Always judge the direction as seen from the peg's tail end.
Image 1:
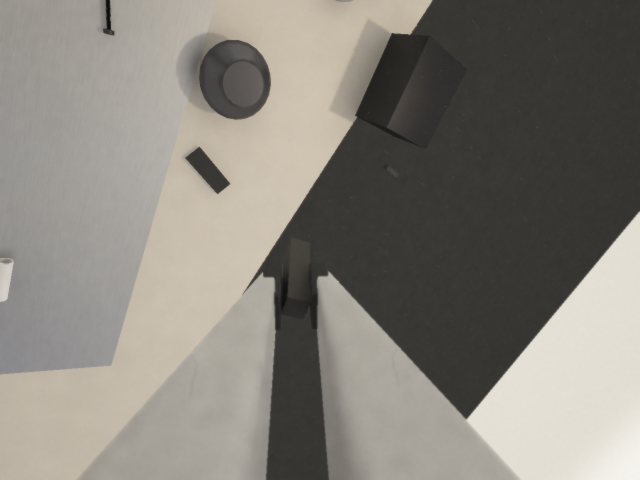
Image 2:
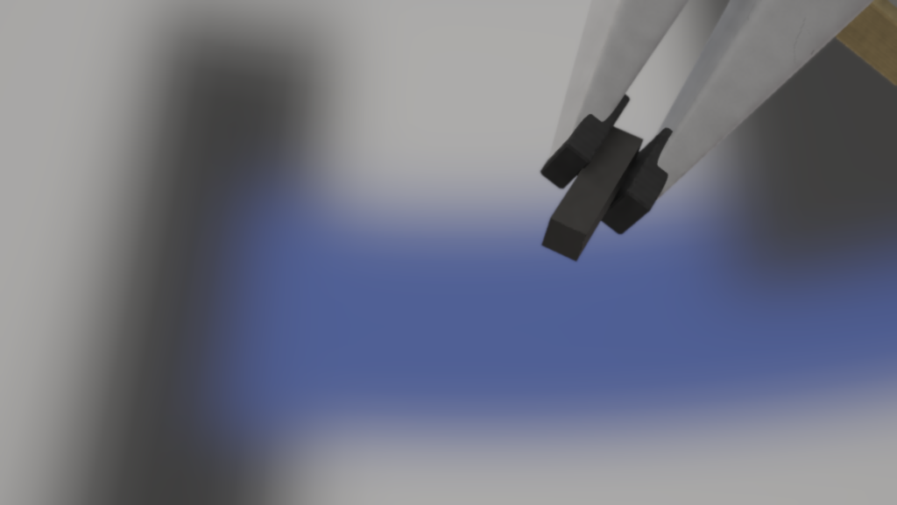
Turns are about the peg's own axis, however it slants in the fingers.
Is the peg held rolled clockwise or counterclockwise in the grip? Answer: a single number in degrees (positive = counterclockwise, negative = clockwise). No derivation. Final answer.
-19

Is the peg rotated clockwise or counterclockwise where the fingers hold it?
Clockwise
